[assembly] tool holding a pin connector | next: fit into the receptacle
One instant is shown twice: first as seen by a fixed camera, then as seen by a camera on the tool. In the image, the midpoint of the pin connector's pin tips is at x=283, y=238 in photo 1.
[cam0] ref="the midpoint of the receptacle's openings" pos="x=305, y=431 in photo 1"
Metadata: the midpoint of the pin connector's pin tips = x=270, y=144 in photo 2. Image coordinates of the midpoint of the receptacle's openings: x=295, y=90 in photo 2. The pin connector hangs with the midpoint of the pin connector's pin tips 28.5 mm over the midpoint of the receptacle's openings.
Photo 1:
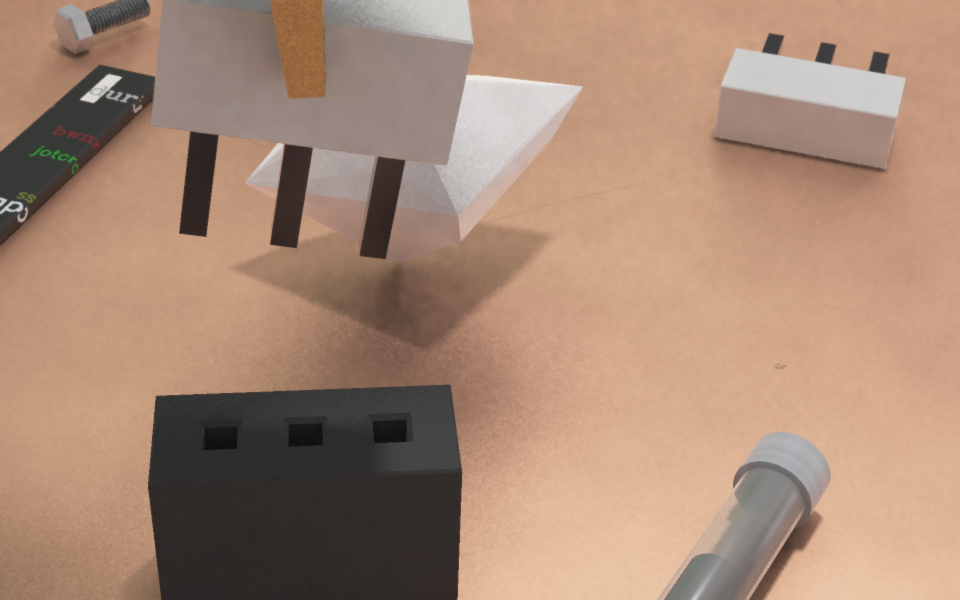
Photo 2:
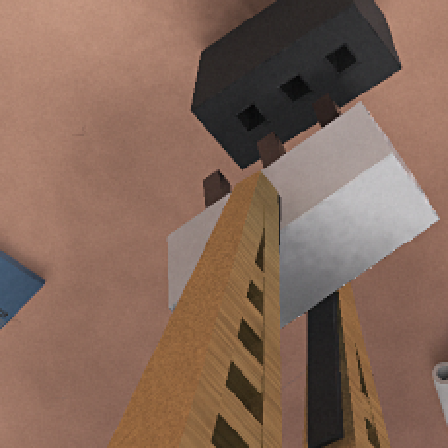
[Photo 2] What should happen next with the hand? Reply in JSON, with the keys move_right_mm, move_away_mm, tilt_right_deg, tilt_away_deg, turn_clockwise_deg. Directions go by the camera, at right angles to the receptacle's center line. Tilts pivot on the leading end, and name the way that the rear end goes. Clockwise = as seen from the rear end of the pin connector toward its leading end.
{"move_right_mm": 5.4, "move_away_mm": 4.5, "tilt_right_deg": -8, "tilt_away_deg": 5, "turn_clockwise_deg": -2}
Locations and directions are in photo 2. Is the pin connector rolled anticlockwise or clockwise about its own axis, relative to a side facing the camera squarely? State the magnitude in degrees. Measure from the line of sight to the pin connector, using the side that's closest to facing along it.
19° anticlockwise
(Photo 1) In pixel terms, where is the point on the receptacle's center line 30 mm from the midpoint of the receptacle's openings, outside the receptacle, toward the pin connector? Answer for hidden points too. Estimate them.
x=298, y=258
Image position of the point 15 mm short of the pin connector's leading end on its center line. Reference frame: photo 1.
x=298, y=144
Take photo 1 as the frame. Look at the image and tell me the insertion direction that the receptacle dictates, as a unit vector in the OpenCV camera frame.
[-0.03, 0.80, 0.60]
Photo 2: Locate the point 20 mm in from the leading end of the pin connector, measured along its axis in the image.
x=287, y=201
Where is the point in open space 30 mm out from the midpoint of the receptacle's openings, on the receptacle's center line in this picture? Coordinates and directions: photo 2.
x=301, y=169
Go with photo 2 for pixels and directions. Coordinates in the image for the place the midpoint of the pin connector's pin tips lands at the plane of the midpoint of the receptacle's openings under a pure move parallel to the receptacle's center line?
x=270, y=72
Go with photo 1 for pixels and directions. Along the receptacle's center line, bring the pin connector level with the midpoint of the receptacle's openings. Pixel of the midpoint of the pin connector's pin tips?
x=291, y=400
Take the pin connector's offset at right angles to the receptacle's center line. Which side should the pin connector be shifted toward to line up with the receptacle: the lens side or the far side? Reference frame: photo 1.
the lens side
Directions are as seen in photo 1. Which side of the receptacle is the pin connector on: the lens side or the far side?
the far side
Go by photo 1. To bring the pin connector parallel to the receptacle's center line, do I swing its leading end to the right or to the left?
Right
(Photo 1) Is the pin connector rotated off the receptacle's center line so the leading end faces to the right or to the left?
Left
